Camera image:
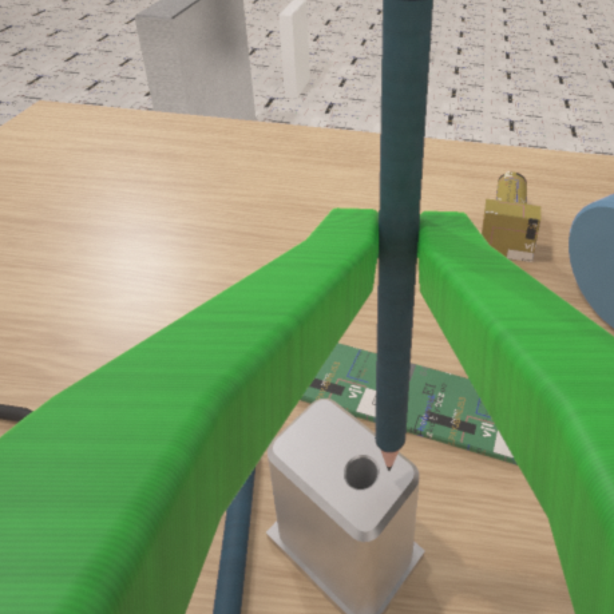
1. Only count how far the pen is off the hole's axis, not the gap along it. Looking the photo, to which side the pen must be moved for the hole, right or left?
Left
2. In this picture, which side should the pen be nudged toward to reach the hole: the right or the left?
It should be nudged toward the left.
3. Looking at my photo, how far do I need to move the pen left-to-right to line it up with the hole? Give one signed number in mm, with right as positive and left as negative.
-7.1 mm
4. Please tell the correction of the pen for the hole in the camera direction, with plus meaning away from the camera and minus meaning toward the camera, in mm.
+2.6 mm
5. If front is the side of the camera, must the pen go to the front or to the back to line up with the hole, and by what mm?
To the back, 2.6 mm.
